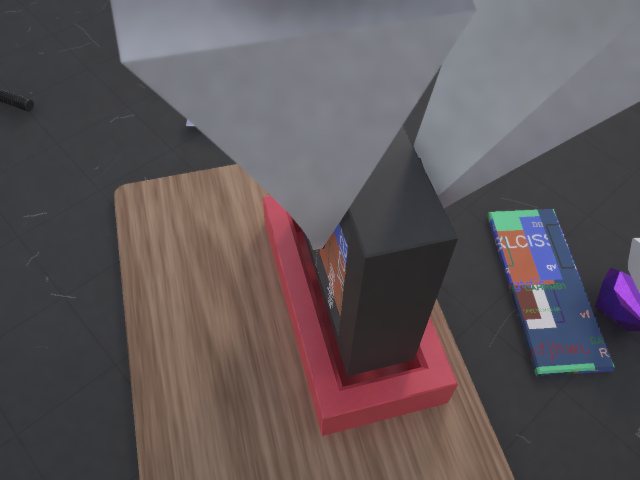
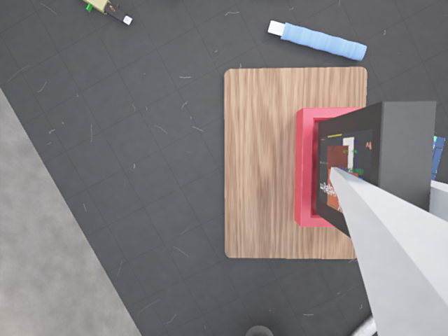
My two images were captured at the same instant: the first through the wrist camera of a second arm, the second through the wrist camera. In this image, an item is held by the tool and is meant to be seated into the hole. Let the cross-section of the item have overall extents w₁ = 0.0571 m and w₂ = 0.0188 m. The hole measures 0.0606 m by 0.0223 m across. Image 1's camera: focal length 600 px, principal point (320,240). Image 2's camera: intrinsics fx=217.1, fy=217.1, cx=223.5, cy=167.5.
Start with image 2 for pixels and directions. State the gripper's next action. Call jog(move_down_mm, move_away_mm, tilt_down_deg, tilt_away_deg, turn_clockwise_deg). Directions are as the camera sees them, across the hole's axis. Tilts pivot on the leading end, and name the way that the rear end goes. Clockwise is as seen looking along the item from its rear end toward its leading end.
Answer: jog(0.0, 0.0, 0, 0, 0)

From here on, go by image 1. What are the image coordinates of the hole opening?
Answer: (350,280)

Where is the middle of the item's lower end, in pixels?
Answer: (350,280)

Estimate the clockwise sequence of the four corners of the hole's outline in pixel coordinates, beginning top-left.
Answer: (289,209), (356,196), (422,365), (342,384)

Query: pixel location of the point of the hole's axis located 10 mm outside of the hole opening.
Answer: (352,262)

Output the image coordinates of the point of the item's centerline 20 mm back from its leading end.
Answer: (355,241)

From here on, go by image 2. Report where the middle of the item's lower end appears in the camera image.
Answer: (331,168)

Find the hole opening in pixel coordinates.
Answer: (331,168)

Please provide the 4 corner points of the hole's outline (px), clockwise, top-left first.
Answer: (315,119), (351,119), (348,215), (312,215)

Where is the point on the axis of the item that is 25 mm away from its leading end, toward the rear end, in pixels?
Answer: (354,172)

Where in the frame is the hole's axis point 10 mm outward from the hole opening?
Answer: (339,169)

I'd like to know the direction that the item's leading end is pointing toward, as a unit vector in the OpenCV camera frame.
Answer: [0.03, -0.07, 1.00]

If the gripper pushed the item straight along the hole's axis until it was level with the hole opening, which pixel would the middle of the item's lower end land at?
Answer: (331,168)

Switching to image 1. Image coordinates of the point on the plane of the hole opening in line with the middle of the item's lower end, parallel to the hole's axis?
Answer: (350,280)

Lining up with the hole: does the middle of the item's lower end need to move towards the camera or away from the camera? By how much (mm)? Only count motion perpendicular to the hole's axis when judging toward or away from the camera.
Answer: 0.0 mm
